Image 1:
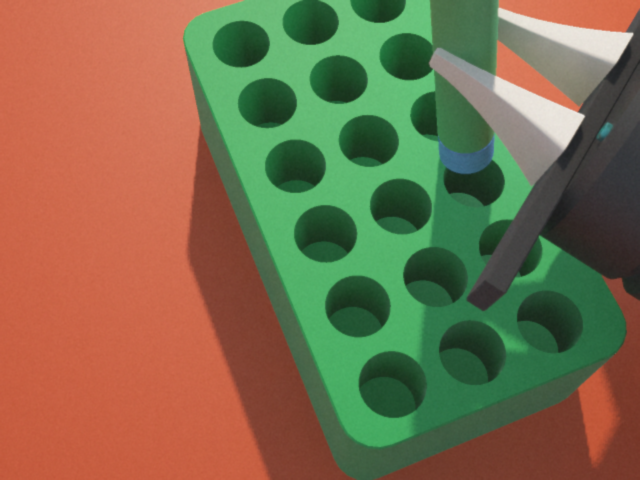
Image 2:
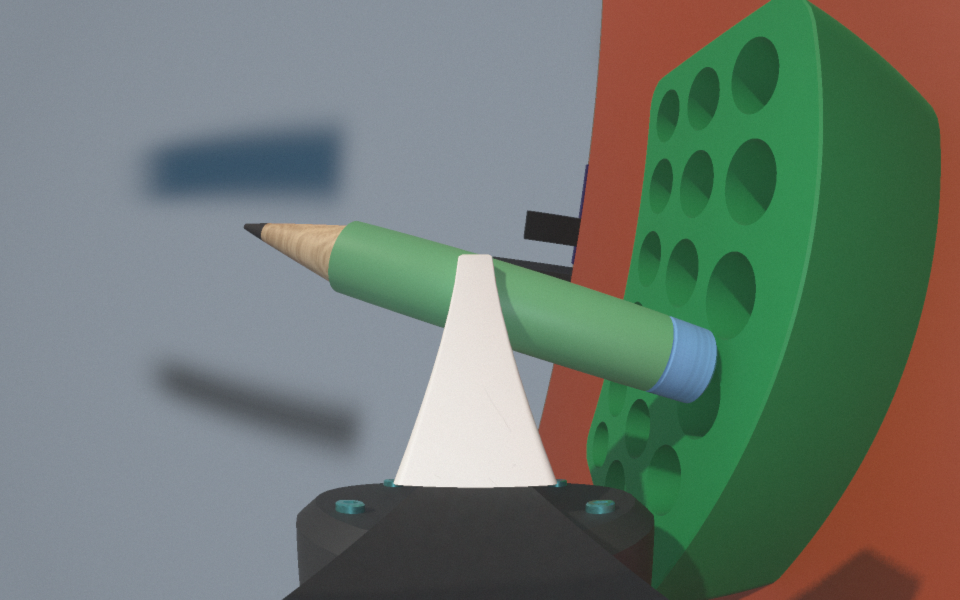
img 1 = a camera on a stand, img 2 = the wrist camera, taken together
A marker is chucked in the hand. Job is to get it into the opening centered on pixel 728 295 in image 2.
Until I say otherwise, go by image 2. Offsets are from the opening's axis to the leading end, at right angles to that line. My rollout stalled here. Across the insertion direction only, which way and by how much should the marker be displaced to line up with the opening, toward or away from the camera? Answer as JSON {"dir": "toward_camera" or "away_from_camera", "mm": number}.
{"dir": "toward_camera", "mm": 4.0}

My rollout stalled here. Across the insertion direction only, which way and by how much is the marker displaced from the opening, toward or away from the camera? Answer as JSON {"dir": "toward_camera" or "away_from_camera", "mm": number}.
{"dir": "away_from_camera", "mm": 4.0}

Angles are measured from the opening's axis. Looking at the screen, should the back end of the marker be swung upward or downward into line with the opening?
downward

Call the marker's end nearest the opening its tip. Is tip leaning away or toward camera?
toward

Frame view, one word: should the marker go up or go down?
up

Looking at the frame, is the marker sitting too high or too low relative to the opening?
Too low

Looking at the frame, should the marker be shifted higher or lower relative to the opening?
Higher
